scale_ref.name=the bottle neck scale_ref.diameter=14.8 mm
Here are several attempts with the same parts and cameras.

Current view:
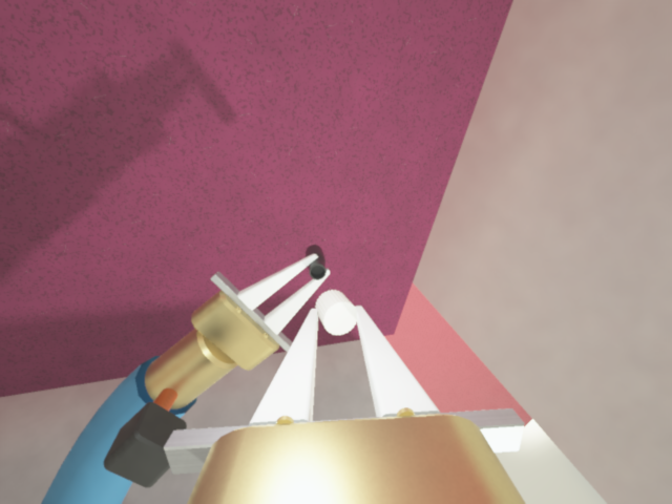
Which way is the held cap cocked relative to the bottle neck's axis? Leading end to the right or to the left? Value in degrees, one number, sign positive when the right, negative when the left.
-11

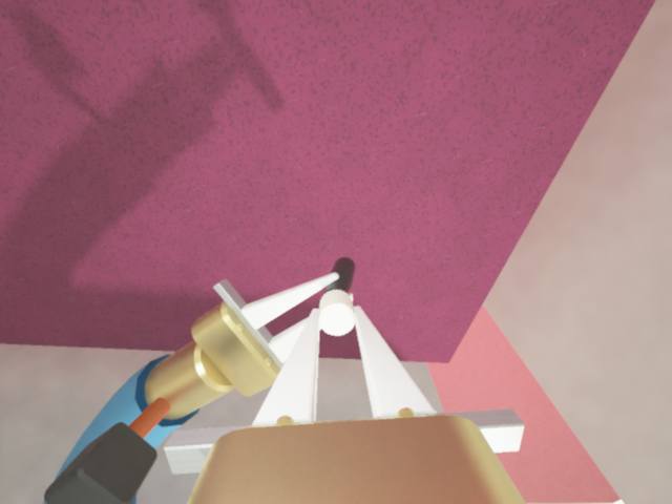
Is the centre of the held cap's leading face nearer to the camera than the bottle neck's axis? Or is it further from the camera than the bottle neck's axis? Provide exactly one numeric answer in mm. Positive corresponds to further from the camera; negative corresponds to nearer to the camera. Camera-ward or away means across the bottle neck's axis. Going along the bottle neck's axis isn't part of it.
-0.7
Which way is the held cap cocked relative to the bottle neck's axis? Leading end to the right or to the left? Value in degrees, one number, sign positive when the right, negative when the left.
-10

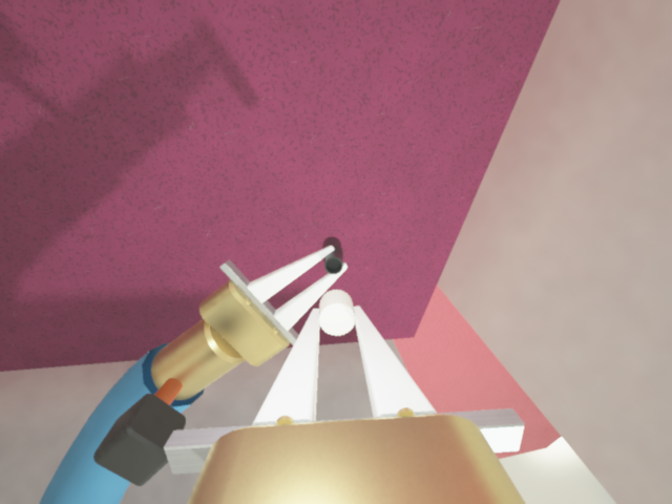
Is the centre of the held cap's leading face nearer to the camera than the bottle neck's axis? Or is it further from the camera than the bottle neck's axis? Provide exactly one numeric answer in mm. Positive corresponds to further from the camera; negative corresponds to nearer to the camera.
10.0
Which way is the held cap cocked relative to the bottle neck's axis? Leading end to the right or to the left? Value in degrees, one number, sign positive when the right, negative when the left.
0

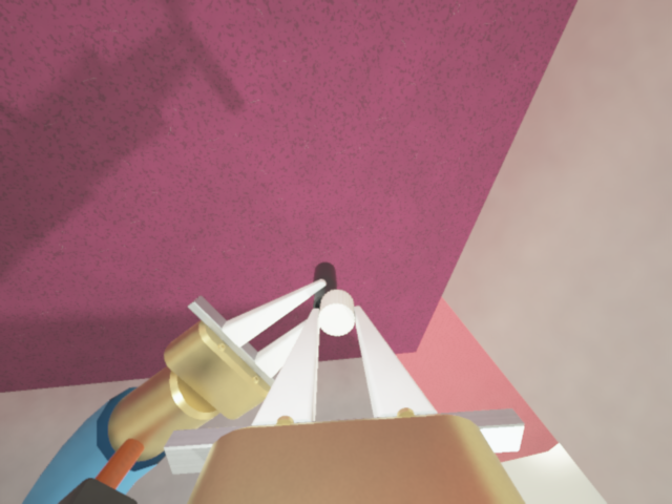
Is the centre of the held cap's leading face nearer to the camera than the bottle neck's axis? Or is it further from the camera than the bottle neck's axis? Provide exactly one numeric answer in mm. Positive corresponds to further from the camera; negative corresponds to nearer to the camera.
-3.5
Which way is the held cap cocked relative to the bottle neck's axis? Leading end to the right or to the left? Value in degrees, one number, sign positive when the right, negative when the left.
3
